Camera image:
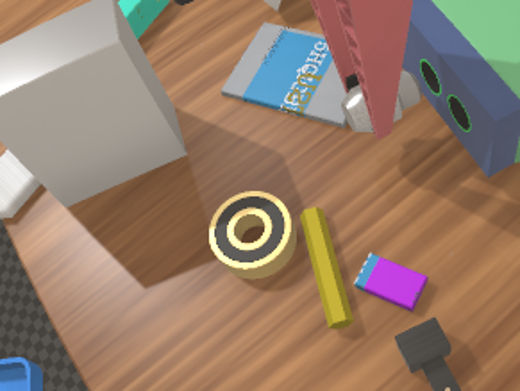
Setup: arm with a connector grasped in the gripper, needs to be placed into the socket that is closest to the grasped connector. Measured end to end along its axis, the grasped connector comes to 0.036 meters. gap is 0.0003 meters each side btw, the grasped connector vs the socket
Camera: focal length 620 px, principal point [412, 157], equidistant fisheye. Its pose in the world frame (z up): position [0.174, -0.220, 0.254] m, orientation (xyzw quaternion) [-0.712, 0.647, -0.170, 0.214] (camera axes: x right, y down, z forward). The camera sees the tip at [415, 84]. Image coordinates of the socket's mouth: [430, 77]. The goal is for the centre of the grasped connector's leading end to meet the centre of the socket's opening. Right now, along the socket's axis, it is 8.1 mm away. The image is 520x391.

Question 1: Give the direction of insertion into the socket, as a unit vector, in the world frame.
[0.60, -0.80, 0.00]
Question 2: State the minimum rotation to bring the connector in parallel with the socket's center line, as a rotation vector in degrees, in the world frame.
[0, 0, 0]
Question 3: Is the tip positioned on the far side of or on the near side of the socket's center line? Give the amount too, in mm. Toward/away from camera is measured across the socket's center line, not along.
Unclear from this view: probably between 9.0 mm to the near side and 3.0 mm to the far side. A closer look or another angle would help.
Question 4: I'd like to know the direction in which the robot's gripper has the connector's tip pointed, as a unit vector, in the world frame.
[0.60, -0.80, 0.00]
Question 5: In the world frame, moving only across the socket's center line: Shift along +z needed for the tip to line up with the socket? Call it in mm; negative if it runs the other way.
-0.2
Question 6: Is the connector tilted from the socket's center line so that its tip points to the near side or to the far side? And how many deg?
far side, 0.1°
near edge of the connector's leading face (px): [419, 82]
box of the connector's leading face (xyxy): [409, 73, 422, 95]
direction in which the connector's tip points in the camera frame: [0.86, -0.45, 0.25]
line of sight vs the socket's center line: 71.1°
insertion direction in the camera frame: [0.86, -0.45, 0.24]
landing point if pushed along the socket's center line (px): [430, 77]
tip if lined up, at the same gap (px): [415, 84]
